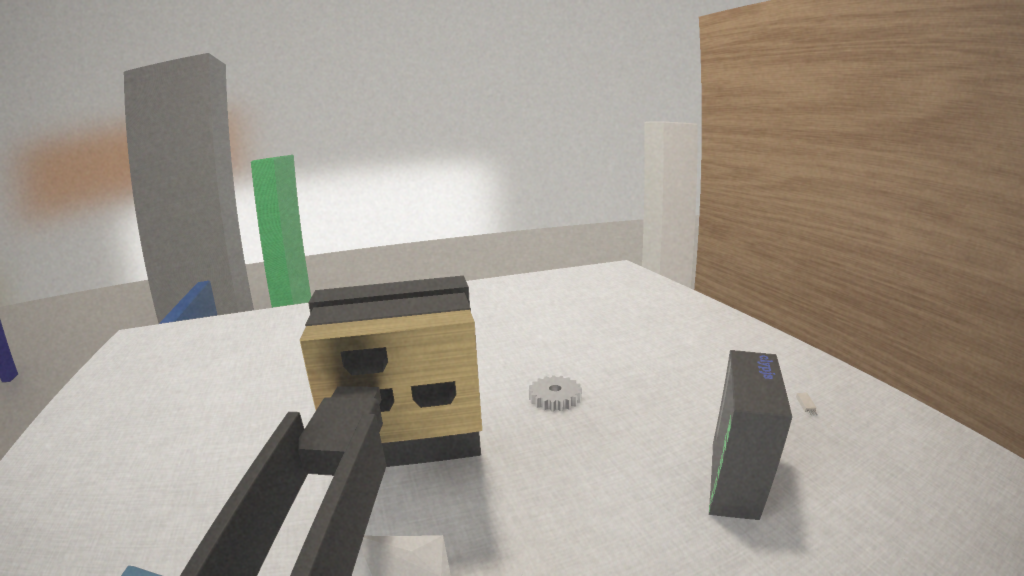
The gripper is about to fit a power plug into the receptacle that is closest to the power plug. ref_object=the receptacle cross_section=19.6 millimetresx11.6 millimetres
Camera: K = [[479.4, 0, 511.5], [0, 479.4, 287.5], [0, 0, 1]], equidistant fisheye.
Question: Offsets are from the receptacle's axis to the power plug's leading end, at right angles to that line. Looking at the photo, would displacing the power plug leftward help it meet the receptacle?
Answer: No
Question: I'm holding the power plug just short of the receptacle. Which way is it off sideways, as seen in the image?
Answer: Left.
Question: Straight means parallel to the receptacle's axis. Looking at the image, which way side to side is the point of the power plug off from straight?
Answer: Right
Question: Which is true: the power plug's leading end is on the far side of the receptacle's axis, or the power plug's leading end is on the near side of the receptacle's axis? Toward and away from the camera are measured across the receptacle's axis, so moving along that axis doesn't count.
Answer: Near side
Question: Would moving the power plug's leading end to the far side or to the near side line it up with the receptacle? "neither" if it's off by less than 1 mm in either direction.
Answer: Far side
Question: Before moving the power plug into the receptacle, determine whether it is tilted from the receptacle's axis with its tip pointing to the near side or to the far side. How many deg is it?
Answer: 3 degrees to the near side
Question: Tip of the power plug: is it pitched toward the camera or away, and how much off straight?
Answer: Toward, 3°
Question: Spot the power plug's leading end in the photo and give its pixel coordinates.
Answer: (360, 397)
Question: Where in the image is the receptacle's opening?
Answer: (372, 401)
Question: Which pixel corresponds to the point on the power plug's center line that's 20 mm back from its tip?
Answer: (347, 423)
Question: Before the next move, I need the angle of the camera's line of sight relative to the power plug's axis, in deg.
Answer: 36
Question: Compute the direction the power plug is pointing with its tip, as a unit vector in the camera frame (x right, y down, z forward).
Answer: [-0.01, -0.31, 0.95]
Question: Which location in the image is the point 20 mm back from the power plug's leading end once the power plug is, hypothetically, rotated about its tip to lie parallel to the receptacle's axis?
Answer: (357, 422)
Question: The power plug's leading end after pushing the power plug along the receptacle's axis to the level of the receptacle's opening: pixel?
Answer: (360, 393)
